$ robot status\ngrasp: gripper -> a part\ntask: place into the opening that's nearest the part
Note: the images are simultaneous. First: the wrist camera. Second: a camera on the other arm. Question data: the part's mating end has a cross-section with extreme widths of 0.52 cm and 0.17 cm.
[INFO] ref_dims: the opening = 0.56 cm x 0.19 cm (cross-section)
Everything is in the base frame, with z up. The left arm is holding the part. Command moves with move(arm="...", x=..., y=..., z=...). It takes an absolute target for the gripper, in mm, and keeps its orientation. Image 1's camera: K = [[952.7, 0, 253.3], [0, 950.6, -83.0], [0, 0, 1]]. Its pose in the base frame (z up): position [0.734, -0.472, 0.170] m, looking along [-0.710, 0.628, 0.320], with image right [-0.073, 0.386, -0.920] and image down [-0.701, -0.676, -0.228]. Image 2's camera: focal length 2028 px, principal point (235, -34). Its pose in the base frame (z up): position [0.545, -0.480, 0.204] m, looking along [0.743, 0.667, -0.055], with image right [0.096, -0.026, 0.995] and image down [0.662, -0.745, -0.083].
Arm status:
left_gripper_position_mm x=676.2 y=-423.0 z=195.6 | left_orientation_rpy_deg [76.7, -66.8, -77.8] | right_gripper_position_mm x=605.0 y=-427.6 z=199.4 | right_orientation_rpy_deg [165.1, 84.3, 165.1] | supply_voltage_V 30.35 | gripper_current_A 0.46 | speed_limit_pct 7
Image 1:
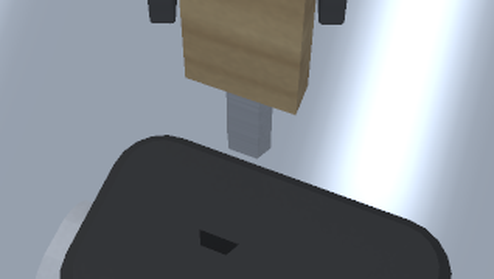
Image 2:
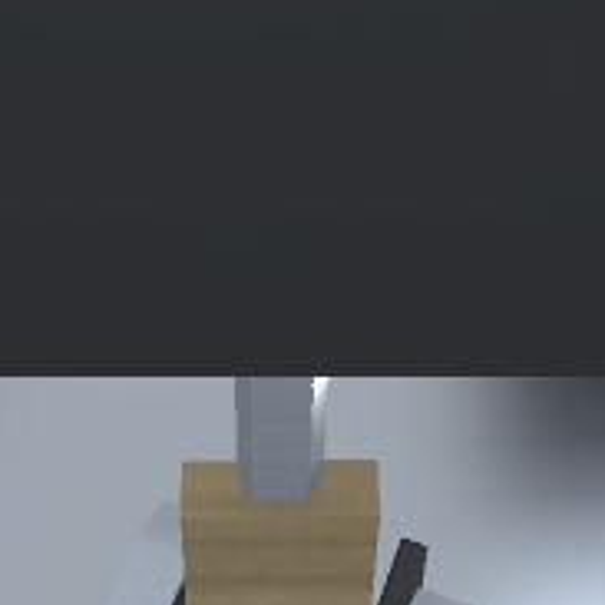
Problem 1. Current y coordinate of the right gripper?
-427.6 mm
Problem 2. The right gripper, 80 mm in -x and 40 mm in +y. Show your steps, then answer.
Now at x=605.0 y=-427.6 z=199.4
Move by x=-80.0 y=40.0 z=0.0
x: 605.0 - 80.0 = 525.0
y: -427.6 + 40.0 = -387.6
z: 199.4 + 0.0 = 199.4
So: move(arm="right", x=525.0, y=-387.6, z=199.4)
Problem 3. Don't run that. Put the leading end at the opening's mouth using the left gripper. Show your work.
Now at x=676.2 y=-423.0 z=195.6
Move by x=-24.6 y=-1.4 z=5.7
x: 676.2 - 24.6 = 651.6
y: -423.0 - 1.4 = -424.4
z: 195.6 + 5.7 = 201.3
So: move(arm="left", x=651.6, y=-424.4, z=201.3)
